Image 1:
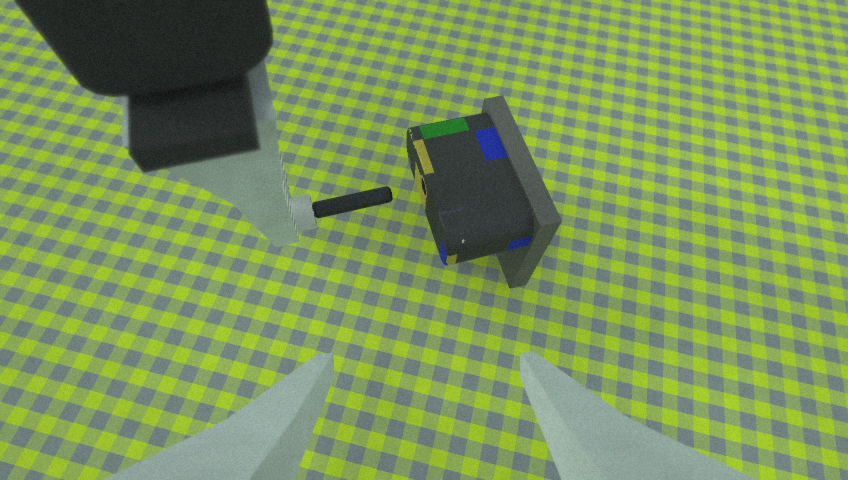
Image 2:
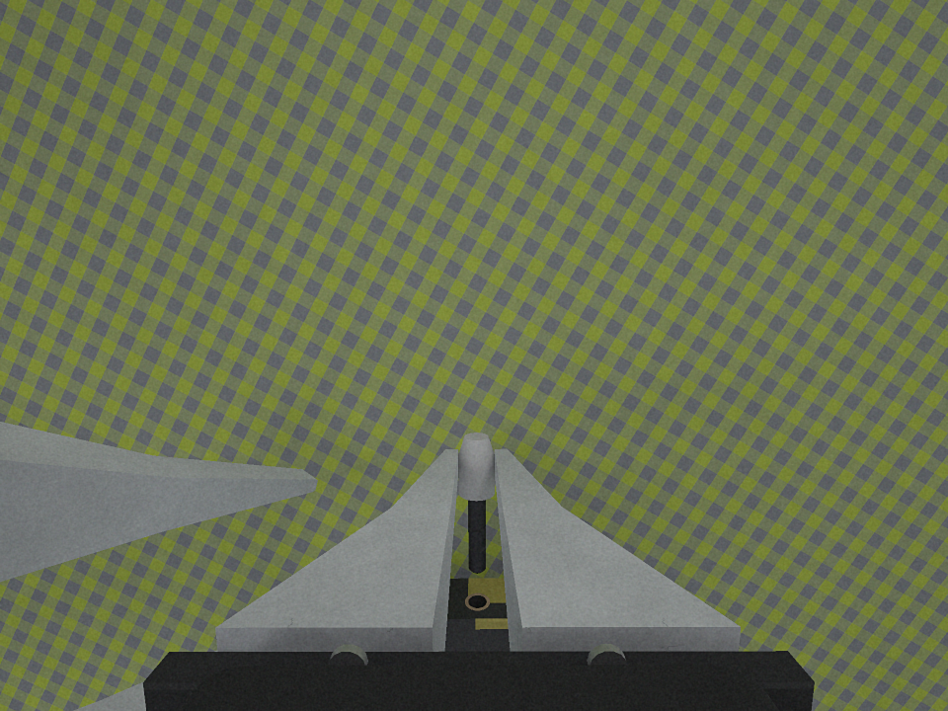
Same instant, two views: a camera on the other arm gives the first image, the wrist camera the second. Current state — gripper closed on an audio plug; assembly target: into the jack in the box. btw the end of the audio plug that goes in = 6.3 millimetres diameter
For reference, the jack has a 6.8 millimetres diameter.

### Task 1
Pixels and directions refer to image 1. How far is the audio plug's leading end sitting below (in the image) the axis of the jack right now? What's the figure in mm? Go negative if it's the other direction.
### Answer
0

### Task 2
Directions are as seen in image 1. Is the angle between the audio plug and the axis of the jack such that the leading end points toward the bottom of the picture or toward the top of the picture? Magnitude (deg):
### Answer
0 degrees

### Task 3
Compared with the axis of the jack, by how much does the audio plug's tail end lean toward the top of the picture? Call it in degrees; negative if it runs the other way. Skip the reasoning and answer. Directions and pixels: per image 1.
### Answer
0

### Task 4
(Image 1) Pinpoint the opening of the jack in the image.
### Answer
(423, 186)

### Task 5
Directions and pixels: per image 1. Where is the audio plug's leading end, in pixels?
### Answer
(391, 193)

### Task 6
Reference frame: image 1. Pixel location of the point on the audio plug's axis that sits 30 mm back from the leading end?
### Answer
(313, 210)

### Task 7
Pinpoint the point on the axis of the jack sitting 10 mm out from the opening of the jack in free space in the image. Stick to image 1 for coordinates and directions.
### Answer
(398, 191)

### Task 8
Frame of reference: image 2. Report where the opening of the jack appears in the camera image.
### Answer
(477, 601)

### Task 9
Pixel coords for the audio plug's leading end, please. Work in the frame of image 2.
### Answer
(477, 569)

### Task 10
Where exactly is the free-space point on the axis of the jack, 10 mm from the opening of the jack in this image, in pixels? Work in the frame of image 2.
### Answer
(477, 576)

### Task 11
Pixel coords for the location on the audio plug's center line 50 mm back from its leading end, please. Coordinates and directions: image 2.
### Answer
(476, 438)

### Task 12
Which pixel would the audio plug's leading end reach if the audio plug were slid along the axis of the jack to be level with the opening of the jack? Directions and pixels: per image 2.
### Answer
(477, 601)

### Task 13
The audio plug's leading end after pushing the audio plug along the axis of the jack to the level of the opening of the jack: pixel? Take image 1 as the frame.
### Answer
(423, 186)
